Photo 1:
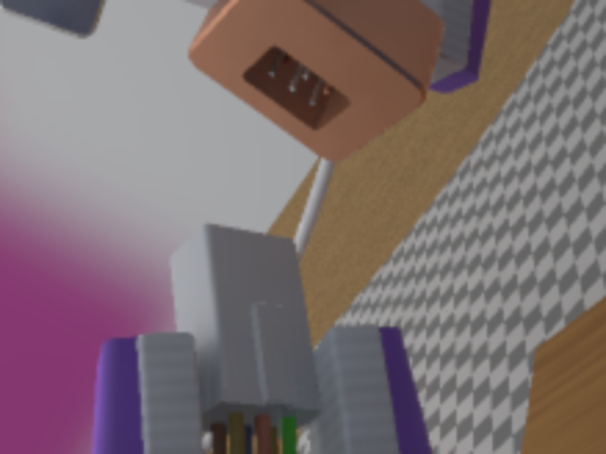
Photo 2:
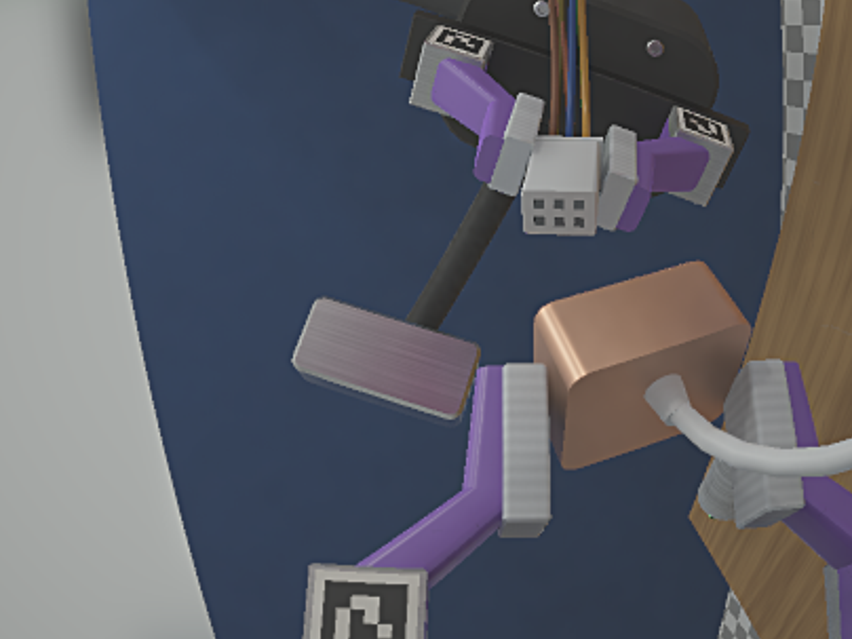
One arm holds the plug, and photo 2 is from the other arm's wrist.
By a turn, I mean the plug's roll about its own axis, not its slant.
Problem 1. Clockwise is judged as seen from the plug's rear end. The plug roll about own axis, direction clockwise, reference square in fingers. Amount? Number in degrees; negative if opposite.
20

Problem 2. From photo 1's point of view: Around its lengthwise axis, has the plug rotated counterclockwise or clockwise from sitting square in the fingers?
Clockwise
